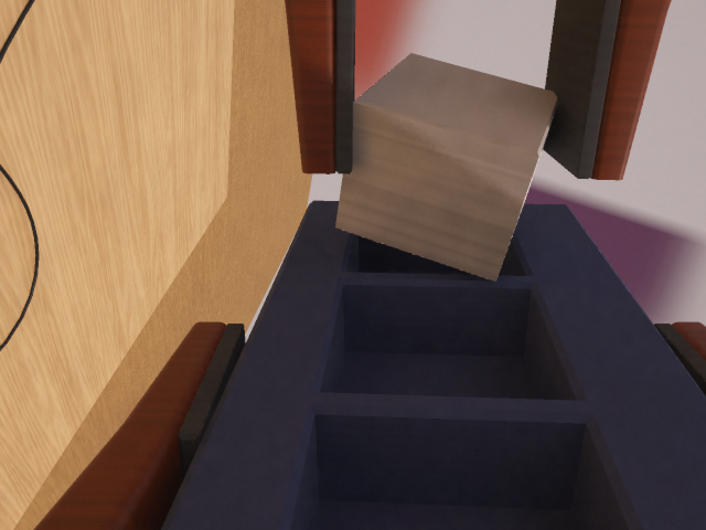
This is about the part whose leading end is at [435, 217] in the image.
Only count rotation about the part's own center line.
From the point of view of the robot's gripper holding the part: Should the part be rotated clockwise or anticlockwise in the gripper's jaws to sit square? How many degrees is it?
21 degrees anticlockwise

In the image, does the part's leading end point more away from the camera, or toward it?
away
